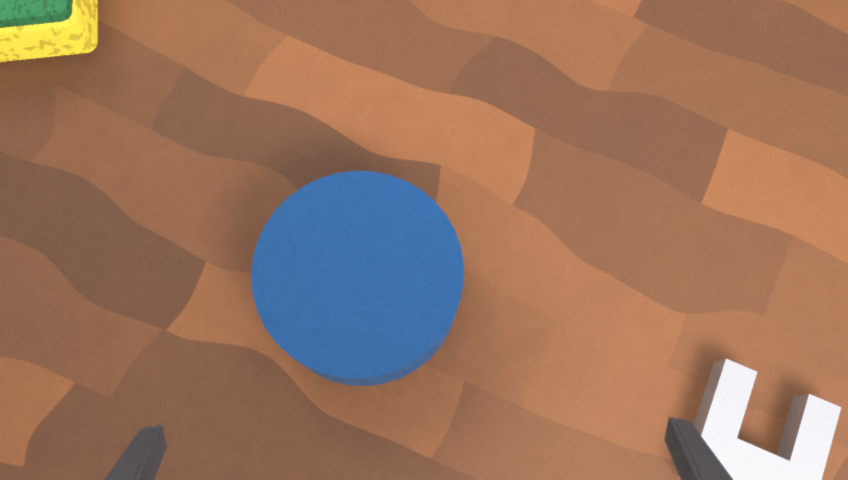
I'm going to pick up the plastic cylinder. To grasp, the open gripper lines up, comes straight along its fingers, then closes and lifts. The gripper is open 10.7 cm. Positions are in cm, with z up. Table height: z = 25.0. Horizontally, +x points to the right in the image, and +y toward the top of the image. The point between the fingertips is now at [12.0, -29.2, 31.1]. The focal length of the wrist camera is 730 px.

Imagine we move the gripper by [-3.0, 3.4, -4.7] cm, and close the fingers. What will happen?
It's held firmly, and lifts cleanly.
